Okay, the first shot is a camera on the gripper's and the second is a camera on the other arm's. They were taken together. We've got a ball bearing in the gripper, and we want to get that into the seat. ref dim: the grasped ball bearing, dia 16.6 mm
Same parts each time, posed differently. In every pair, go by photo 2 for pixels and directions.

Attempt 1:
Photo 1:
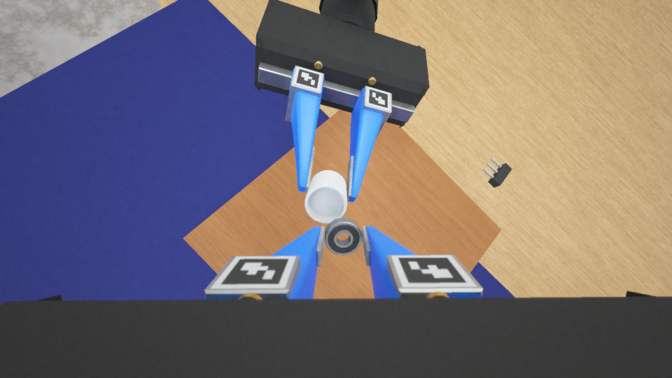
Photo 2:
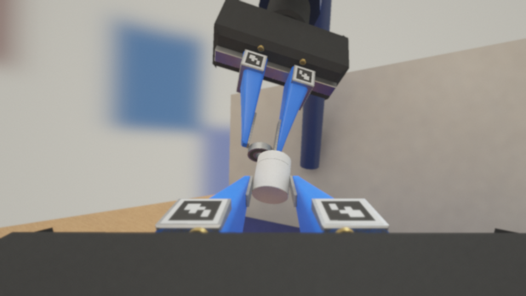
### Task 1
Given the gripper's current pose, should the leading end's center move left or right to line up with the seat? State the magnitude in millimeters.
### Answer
Right, 9.5 mm
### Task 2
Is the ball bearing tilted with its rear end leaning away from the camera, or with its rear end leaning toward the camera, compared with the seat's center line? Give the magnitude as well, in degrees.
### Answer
Toward, 2 degrees
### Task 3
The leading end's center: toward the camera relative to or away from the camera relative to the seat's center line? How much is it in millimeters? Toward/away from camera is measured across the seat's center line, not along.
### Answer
Away, 9.5 mm
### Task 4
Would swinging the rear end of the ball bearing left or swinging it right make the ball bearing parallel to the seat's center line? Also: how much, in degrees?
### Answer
Right, 5 degrees
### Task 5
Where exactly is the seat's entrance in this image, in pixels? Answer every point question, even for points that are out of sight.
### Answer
(274, 160)
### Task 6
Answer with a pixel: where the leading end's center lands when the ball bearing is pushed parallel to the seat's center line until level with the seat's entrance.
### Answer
(257, 166)
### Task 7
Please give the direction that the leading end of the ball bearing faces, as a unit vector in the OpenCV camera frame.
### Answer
[-0.03, 0.81, -0.58]

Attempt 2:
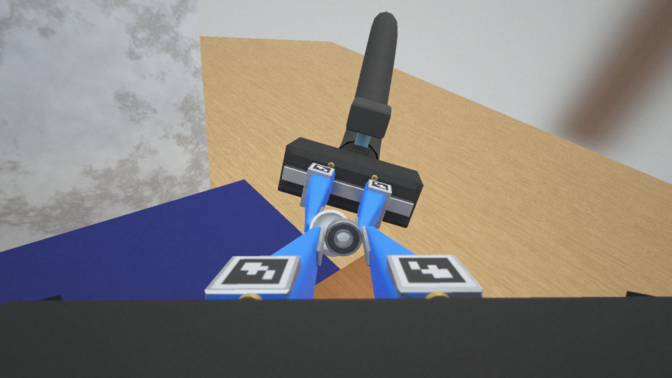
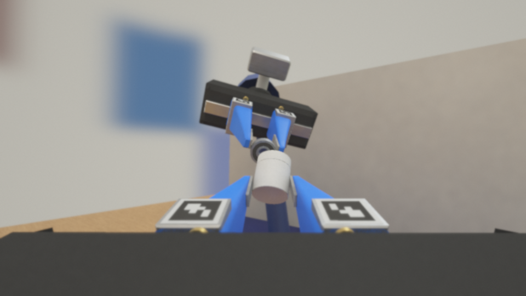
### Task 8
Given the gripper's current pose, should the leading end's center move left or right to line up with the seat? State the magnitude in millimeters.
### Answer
Right, 7.4 mm
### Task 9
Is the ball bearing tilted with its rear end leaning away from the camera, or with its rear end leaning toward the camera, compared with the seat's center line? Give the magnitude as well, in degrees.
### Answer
Away, 31 degrees
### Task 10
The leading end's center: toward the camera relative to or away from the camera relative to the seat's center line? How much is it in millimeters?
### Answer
Away, 2.7 mm
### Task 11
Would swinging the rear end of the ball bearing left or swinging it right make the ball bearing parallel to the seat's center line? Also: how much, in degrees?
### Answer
Right, 7 degrees
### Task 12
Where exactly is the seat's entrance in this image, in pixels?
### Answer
(274, 160)
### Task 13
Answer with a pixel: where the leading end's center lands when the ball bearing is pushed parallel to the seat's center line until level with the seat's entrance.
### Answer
(261, 161)
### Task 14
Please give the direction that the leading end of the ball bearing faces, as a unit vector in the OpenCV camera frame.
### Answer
[0.07, 0.37, -0.92]

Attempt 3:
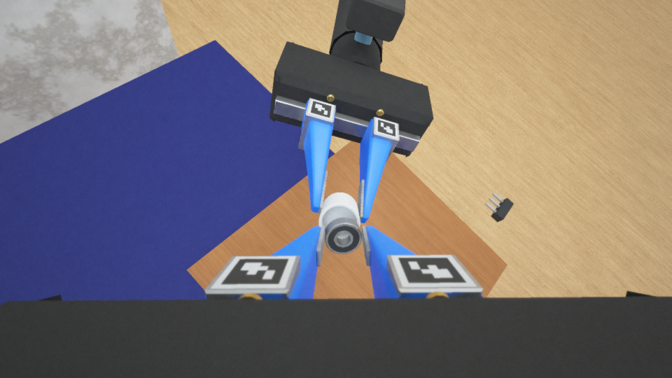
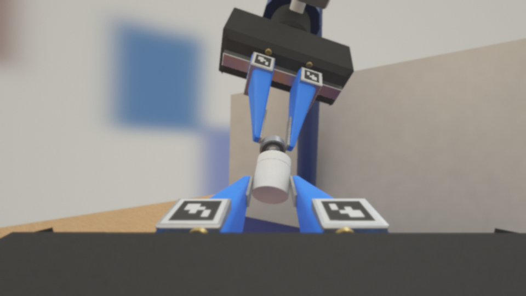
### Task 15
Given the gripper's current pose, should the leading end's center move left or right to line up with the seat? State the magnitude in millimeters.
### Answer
Right, 1.8 mm
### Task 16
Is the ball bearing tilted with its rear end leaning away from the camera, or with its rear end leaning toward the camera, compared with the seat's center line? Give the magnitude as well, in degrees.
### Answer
Away, 11 degrees
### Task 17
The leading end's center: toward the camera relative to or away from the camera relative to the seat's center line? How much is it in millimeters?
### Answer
Away, 1.5 mm
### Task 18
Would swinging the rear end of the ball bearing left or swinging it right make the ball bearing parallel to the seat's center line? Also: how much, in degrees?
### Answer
Right, 8 degrees
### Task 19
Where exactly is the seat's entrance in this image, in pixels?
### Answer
(274, 160)
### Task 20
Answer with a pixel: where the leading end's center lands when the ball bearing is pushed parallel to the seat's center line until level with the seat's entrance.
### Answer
(271, 161)
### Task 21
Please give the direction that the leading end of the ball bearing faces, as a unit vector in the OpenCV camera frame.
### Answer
[0.04, 0.66, -0.75]
